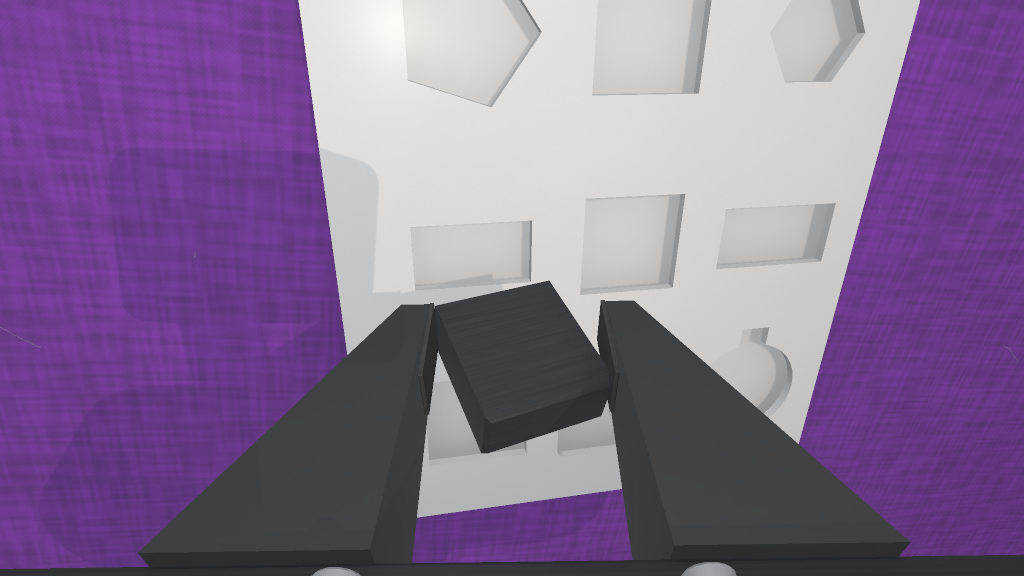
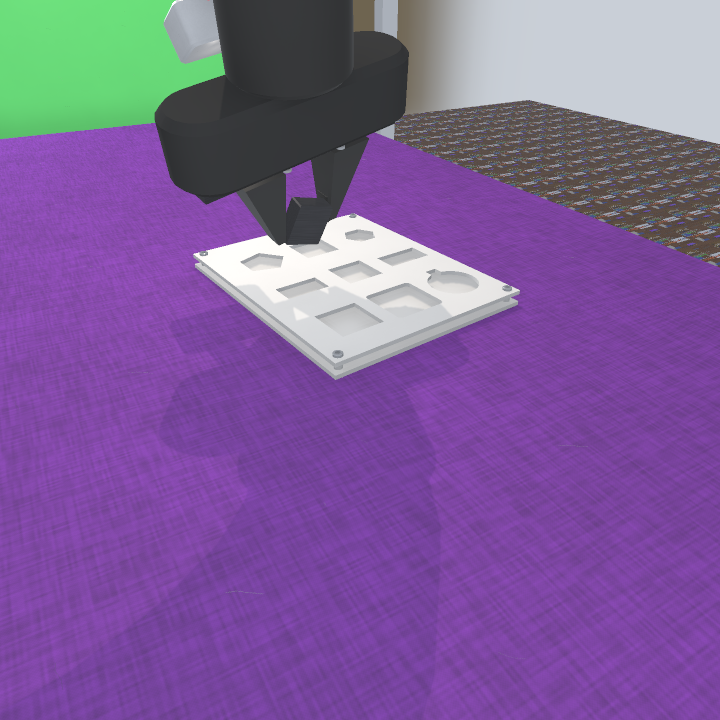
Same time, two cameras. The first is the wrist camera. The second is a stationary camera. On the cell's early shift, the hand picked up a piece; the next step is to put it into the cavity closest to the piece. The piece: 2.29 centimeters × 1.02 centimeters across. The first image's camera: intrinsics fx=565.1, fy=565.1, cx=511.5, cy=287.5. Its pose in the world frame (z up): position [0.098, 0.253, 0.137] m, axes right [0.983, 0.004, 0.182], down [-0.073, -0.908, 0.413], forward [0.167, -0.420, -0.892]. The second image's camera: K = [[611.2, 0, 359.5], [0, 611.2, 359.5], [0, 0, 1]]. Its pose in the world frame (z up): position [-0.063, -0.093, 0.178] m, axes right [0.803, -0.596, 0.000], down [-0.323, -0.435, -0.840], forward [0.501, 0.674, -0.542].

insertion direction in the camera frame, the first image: [-0.18, -0.41, 0.89]
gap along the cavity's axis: 30.9 mm
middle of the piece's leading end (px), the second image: (298, 240)
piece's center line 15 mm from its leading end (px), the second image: (306, 218)
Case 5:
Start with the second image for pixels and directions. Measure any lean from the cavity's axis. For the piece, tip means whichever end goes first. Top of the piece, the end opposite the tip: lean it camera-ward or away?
Away
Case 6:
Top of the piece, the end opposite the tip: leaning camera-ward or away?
Camera-ward
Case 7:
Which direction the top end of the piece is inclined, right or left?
It is inclined to the right.
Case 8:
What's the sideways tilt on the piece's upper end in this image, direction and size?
Right, 21°
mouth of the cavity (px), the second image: (302, 287)
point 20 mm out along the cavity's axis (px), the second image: (300, 257)
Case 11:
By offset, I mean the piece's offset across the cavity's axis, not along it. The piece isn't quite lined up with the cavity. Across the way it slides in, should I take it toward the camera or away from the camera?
toward
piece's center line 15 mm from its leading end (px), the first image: (522, 367)
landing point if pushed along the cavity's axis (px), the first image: (471, 251)
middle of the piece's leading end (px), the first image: (490, 309)
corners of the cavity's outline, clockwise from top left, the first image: (410, 227), (532, 220), (531, 282), (415, 290)
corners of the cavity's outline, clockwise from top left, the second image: (275, 289), (314, 277), (329, 286), (288, 299)
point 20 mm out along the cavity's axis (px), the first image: (484, 290)
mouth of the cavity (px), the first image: (473, 255)
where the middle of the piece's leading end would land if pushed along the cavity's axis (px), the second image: (300, 287)
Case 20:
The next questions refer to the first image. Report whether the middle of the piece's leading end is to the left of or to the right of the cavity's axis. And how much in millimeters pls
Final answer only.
0.1 mm left
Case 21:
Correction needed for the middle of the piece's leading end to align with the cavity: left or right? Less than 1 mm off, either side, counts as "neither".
neither
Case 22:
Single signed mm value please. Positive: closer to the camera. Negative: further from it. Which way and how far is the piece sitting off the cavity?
1.1
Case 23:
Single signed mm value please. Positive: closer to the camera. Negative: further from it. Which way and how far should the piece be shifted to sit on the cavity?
-1.1
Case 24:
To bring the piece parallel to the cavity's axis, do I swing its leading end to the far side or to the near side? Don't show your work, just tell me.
far side
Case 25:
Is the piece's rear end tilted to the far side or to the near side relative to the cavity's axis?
far side
